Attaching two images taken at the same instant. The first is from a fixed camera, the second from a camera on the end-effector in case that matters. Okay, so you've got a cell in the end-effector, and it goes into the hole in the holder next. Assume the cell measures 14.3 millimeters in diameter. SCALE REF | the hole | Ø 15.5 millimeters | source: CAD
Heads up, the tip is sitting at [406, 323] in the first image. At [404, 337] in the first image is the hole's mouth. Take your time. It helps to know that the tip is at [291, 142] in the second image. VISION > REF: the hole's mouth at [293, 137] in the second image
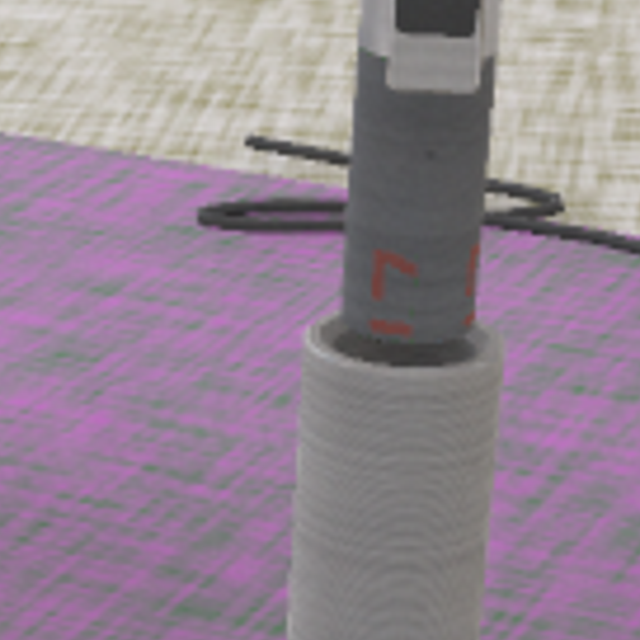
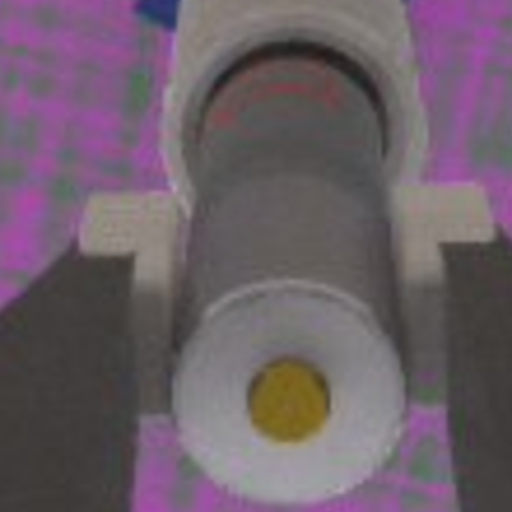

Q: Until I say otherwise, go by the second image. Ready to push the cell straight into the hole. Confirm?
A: Yes. It's lined up and straight, so slide it straight in.
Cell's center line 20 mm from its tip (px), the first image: [420, 138]
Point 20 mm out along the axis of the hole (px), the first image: [418, 153]
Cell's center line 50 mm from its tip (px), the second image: [288, 396]
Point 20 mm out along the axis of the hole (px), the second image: [295, 221]
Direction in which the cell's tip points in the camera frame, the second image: [-0.01, -0.20, 0.98]
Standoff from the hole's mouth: 0.1 cm
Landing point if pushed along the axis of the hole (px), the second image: [291, 137]
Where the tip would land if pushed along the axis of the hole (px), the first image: [405, 336]

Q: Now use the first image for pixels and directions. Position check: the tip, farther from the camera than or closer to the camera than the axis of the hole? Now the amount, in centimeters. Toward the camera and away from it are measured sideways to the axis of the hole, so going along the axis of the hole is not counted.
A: 0.0 cm
